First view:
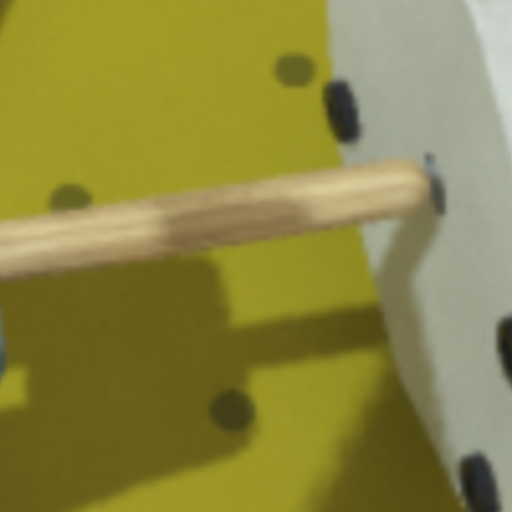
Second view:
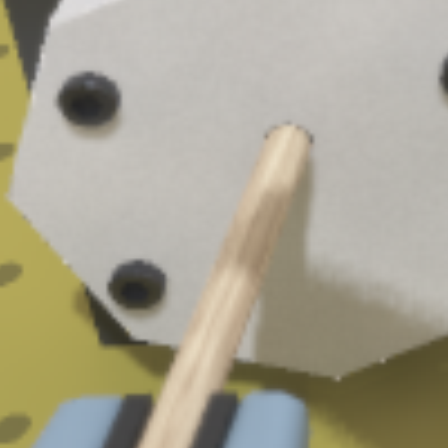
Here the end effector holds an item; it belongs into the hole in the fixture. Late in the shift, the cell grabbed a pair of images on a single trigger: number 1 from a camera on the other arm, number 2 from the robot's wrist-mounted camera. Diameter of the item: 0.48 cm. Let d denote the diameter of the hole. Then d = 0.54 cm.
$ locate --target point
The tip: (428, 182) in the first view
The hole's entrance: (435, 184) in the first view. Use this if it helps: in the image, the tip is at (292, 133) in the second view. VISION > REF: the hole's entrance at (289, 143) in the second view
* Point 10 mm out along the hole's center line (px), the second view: (272, 207)

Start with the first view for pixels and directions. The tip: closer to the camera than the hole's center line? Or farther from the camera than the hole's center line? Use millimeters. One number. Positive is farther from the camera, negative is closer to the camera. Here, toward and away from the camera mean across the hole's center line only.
-2
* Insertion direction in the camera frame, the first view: [0.97, -0.21, 0.16]
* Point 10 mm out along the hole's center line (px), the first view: (318, 213)
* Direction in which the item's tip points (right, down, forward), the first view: [0.98, -0.15, 0.11]
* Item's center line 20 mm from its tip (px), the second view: (239, 269)
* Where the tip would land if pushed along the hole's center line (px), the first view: (441, 179)
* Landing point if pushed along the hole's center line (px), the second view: (294, 127)

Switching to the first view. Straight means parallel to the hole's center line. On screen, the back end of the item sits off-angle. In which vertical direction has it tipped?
Up

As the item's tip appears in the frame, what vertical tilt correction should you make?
Tip tilted up

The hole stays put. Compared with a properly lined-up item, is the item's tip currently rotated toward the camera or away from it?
The tip is rotated 2.3° toward the camera.

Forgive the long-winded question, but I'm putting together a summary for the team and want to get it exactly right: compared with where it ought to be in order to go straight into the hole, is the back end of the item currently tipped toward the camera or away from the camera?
Away
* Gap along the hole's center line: 1 mm

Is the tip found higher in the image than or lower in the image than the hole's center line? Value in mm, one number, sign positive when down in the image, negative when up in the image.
0
